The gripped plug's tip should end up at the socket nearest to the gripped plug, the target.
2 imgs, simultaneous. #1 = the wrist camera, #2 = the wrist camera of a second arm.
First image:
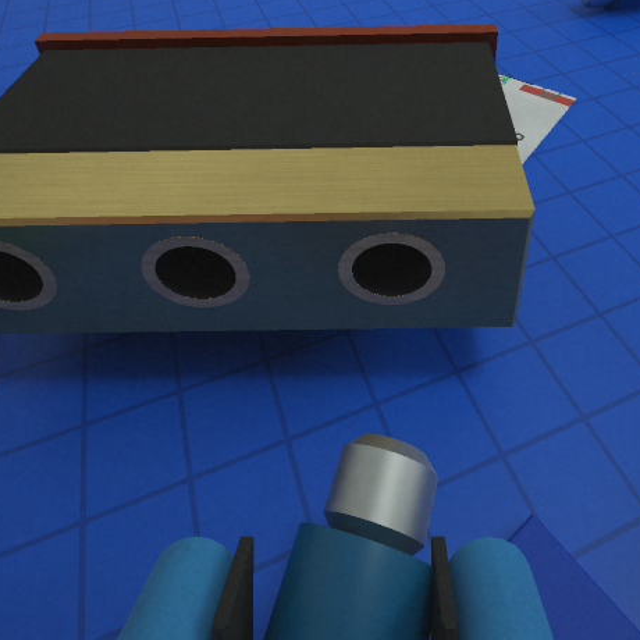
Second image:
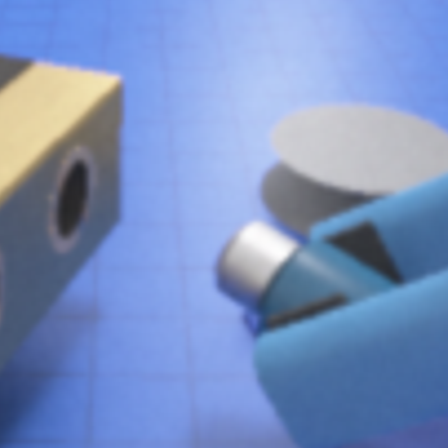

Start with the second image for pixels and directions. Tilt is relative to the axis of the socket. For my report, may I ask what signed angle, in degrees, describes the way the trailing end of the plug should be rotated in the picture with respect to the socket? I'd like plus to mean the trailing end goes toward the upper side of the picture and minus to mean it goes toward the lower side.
+19°

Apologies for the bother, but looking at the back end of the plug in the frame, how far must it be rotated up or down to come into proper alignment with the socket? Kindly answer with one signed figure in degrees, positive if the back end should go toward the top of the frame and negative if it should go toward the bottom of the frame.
+19°

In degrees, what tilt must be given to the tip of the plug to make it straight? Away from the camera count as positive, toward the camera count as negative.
-7°

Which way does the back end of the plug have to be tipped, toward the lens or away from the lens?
Away from the lens

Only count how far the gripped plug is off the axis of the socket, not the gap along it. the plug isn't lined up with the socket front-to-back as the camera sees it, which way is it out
back, away from the camera

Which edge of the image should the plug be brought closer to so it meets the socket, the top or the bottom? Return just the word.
top
